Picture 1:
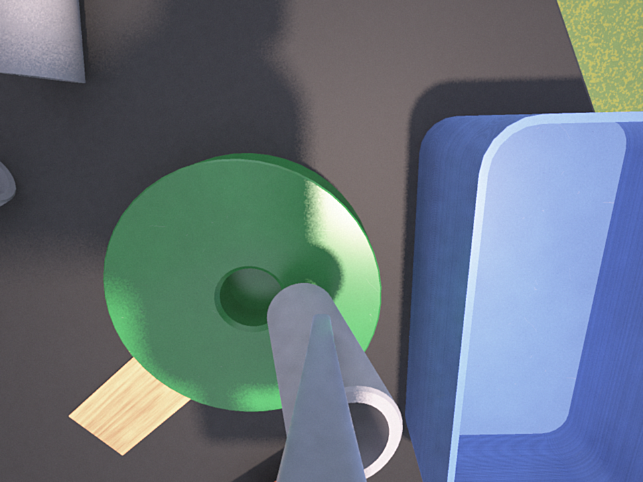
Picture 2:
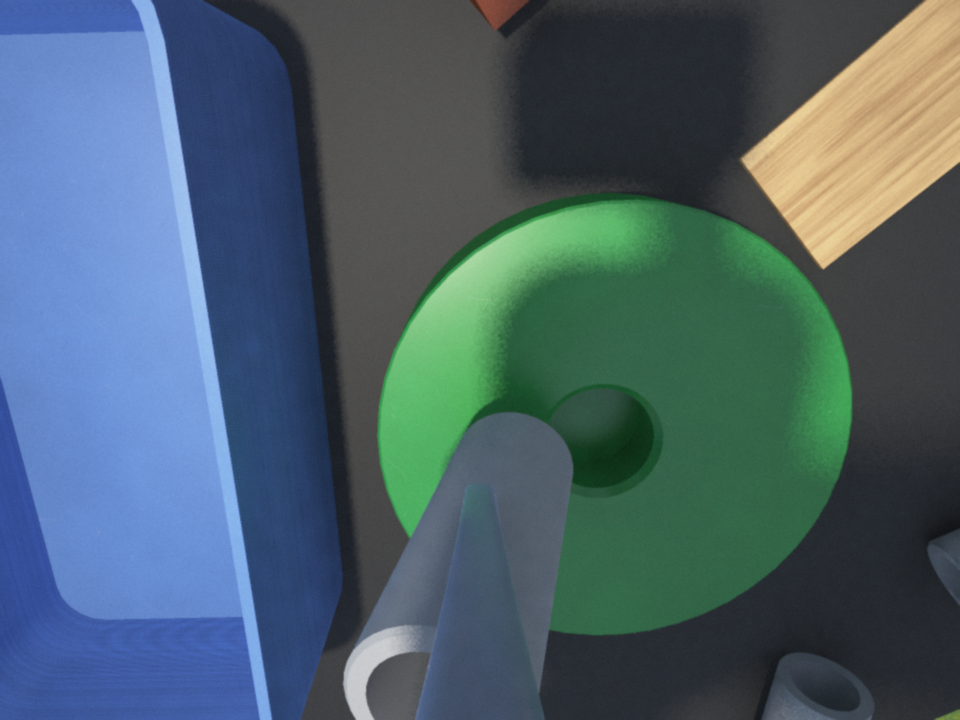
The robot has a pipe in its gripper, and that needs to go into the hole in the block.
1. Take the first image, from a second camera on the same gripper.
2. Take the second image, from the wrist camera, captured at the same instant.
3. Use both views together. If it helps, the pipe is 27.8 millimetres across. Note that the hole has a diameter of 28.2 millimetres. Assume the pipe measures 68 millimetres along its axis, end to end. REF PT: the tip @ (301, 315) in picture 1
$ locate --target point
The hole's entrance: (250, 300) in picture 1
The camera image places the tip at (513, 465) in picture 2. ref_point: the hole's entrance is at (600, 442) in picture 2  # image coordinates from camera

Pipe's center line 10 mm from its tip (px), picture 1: (306, 326)
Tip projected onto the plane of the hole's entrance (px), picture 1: (303, 300)
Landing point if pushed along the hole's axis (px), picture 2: (511, 441)
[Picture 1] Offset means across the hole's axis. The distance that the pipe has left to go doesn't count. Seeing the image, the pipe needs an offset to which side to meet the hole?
The left
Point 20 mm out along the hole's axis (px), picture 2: (616, 480)
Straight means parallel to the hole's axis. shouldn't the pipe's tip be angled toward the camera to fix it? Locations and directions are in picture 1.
yes
